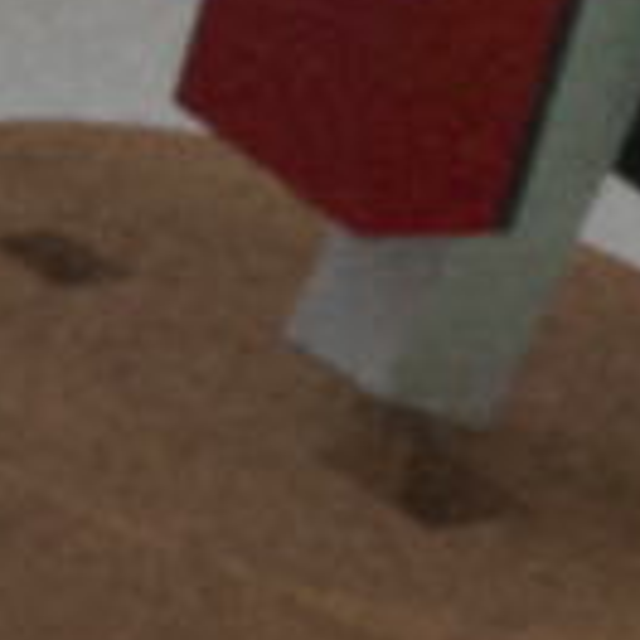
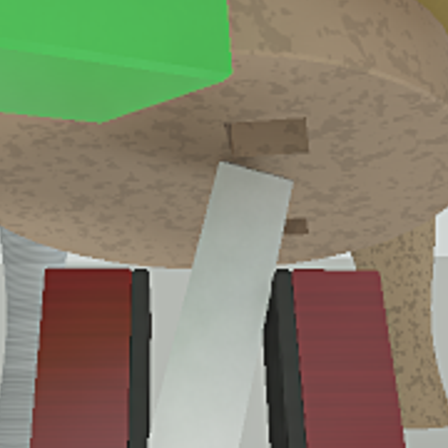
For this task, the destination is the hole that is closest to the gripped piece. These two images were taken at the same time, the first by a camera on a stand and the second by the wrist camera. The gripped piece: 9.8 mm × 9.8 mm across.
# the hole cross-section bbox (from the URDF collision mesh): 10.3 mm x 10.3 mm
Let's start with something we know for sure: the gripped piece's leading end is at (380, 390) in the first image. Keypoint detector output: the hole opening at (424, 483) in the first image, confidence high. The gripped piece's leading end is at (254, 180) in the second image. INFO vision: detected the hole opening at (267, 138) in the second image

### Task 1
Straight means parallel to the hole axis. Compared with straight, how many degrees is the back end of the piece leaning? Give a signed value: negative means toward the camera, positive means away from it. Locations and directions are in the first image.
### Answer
+14°
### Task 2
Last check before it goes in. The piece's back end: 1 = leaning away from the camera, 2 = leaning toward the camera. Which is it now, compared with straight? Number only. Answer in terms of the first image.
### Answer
1
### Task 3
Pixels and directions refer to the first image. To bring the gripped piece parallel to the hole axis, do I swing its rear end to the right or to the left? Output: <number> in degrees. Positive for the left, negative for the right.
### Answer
8
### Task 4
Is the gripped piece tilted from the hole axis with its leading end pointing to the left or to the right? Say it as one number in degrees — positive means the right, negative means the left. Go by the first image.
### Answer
-8
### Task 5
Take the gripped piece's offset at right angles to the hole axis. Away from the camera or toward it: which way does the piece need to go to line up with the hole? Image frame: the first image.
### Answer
toward
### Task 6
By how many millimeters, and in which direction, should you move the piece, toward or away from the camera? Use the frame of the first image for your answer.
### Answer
6.2 mm toward the camera
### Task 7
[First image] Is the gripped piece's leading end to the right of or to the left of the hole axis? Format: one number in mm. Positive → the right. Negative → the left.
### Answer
-4.2
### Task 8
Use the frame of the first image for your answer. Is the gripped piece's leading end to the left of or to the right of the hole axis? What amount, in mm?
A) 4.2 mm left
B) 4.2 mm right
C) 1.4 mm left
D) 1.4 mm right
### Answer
A
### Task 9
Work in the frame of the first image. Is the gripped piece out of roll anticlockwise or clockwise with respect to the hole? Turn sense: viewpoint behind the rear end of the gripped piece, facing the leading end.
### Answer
Clockwise
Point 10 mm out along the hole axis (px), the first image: (469, 335)
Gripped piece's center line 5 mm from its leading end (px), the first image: (415, 317)
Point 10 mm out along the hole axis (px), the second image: (273, 213)
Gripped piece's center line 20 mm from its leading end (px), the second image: (218, 334)
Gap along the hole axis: 2.6 mm
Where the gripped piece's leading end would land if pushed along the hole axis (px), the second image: (253, 162)
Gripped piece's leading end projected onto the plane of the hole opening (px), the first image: (369, 427)
